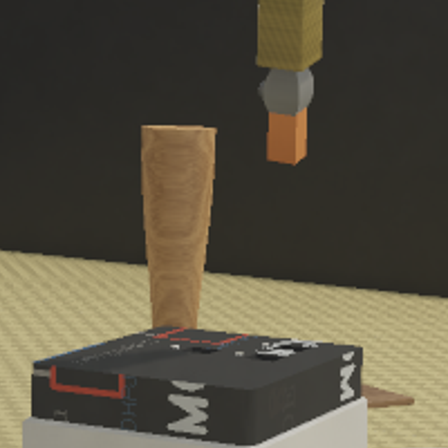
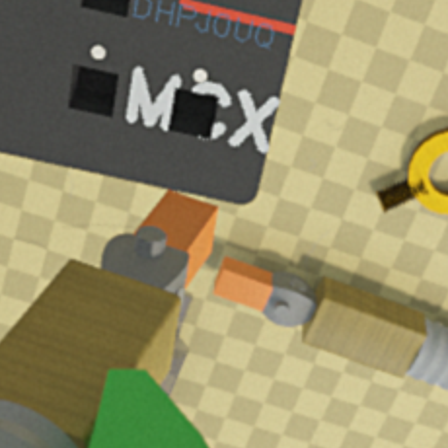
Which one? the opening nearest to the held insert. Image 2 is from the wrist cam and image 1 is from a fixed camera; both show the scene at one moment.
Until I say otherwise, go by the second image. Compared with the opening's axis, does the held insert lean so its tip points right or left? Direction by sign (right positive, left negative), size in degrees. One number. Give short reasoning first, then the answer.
Tip at (190, 219)
30 mm back along its center line: (101, 341)
If it were straight, that would be at (172, 335)
The difference has a component of 69.2 px left
At about 8.9 px/mm, that's 69.2 / 8.9 = 7.8 mm
Its back end leans asin(7.8 / 30) = 15° that way, so its tip points right
=> 15
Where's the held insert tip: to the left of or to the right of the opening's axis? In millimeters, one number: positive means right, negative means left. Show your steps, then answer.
Tip at (190, 219), opening at (193, 113)
Gap along the axis ≈ 45.4 mm
Pushed straight in, it lands at (209, 99)
Its miss has a component of 13.5 px right
Scale that way ≈ 6.15 px/mm
Offset = 13.5 / 6.15 = 2.2 mm
=> 2.2
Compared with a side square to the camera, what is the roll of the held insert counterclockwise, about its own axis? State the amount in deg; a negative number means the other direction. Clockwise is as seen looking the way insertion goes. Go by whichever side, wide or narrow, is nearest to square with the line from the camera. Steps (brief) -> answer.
Across its tip, its midline runs from (165, 211) to (215, 228)
Square to the camera, that would run from (168, 203) to (212, 236)
So it's rolled about 23° counterclockwise
=> 23
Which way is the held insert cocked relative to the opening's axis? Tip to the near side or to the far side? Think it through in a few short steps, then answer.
Tip at (190, 219)
30 mm back along its center line: (101, 341)
If it were straight, that would be at (172, 335)
The difference has a component of 23.9 px to the far side
At about 7.54 px/mm, that's 23.9 / 7.54 = 3.2 mm
Its back end leans asin(3.2 / 30) = 6° that way, so its tip points to the near side
=> Near side
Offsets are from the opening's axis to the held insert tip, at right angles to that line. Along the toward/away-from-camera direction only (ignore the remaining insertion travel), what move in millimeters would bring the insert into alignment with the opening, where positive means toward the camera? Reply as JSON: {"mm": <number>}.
{"mm": -3.0}
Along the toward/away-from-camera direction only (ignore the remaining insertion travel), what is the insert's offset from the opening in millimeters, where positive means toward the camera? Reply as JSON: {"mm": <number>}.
{"mm": 3.0}
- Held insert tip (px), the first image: (286, 158)
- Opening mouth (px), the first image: (291, 348)
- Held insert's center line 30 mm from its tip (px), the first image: (289, 39)
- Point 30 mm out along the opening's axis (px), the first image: (293, 223)
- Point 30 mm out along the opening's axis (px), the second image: (179, 189)
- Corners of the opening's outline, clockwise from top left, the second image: (174, 86), (219, 97), (211, 140), (167, 130)
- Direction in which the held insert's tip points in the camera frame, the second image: [0.28, -0.62, 0.74]
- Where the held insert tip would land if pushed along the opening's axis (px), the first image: (283, 345)
